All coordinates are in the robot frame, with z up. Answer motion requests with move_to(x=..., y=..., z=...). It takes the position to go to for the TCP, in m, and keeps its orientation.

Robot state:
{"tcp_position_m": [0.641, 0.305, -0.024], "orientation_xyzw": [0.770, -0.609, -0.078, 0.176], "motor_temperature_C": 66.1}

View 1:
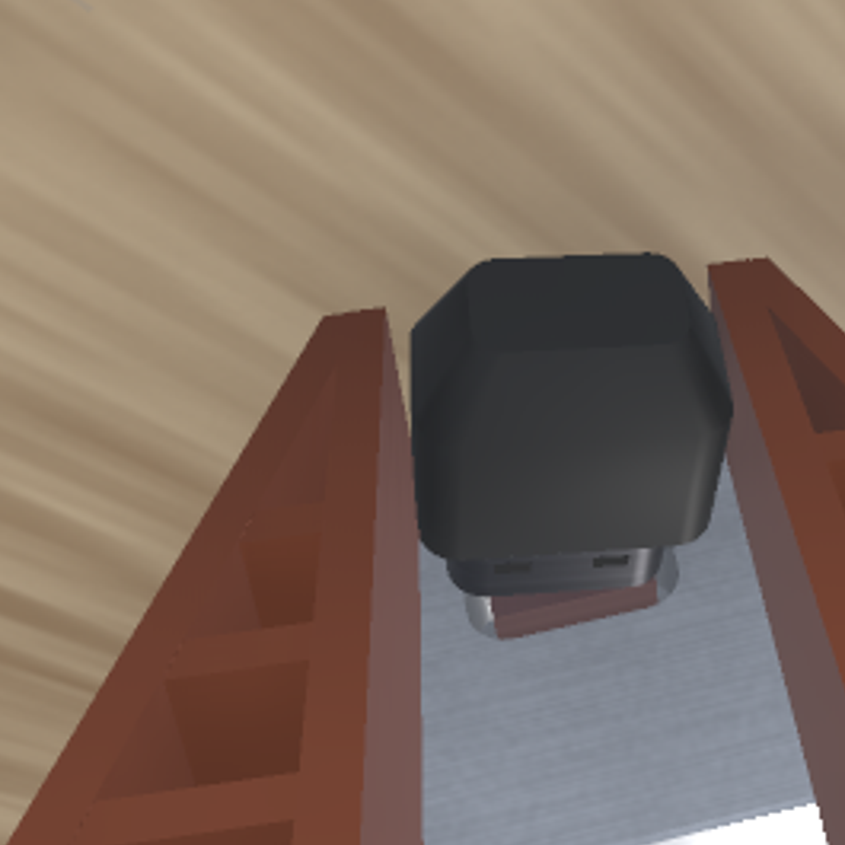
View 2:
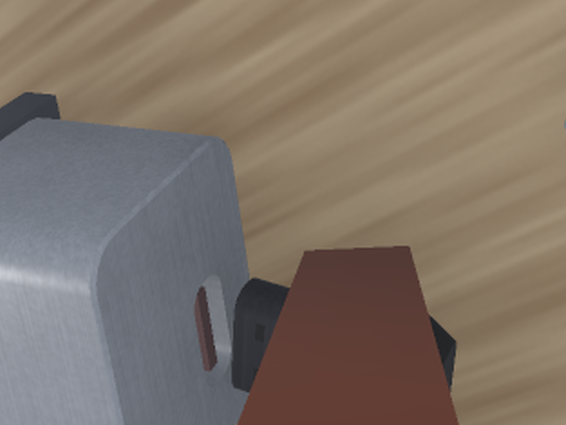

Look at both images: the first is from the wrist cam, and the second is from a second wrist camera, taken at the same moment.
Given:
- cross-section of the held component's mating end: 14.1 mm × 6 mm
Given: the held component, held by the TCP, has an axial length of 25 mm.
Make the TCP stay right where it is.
move_to(x=0.641, y=0.305, z=-0.024)
